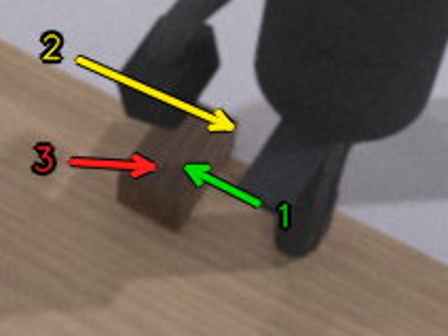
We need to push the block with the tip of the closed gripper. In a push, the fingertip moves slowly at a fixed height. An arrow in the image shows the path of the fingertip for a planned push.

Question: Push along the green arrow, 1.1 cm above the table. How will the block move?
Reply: It slides along with almost no turn.
